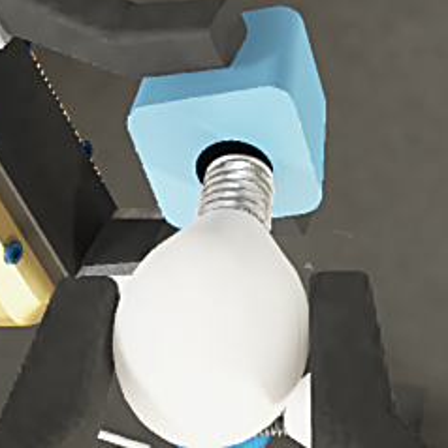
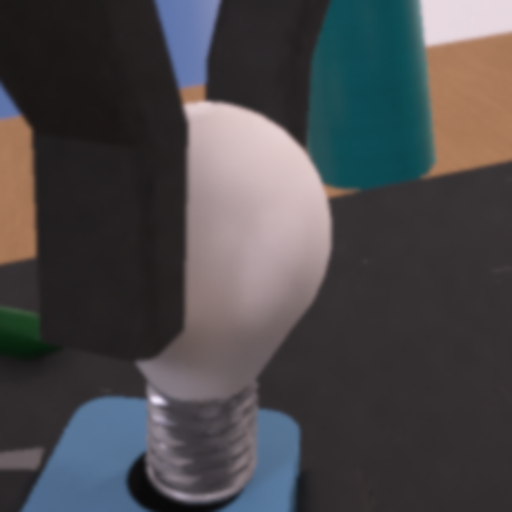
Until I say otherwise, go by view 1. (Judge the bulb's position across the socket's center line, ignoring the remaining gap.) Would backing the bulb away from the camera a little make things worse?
Yes
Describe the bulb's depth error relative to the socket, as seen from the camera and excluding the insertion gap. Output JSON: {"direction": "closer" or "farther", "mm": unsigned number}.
{"direction": "farther", "mm": 1.3}
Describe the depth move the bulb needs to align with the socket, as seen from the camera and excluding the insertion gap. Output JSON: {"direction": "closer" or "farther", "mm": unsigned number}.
{"direction": "closer", "mm": 1.3}
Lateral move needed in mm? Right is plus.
-1.4 mm
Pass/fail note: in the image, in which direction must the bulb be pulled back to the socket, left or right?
Left
